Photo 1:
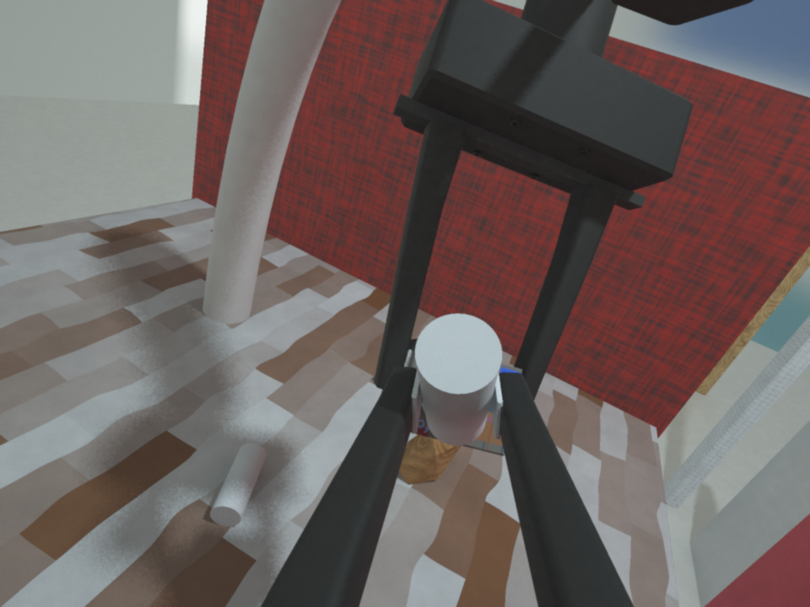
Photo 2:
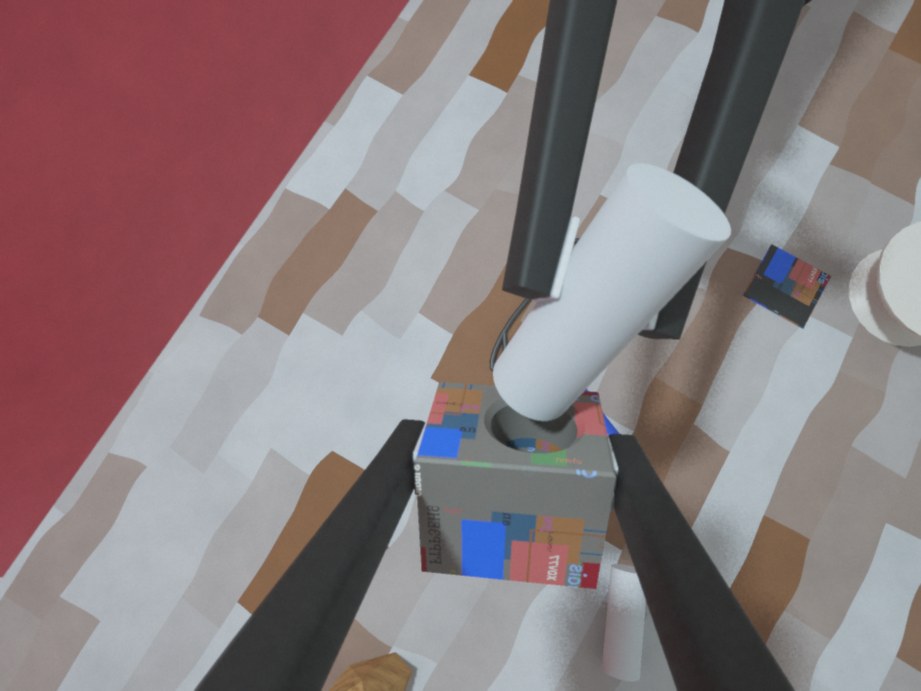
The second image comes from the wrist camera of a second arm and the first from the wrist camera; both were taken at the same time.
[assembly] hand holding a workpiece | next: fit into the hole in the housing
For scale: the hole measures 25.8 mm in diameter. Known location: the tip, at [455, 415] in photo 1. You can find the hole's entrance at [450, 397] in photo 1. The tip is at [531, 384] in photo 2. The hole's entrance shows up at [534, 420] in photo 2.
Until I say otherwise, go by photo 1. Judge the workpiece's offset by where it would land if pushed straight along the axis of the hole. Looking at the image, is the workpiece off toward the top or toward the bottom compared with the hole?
It's off toward the bottom of the image.
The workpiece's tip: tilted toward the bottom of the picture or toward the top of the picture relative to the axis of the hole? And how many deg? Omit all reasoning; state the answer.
down, 16 degrees
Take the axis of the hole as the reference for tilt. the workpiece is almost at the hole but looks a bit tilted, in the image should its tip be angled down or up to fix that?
its tip should be angled up.
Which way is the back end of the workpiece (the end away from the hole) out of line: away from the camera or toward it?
Toward it
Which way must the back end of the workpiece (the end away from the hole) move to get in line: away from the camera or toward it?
Away from the camera
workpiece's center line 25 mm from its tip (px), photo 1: [456, 397]
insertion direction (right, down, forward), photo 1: [-0.26, 0.12, 0.96]
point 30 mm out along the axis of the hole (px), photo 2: [540, 329]
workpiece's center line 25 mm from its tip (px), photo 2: [574, 331]
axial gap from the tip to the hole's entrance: 8.3 mm
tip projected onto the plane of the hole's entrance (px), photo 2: [529, 407]
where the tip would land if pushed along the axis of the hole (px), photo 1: [449, 413]
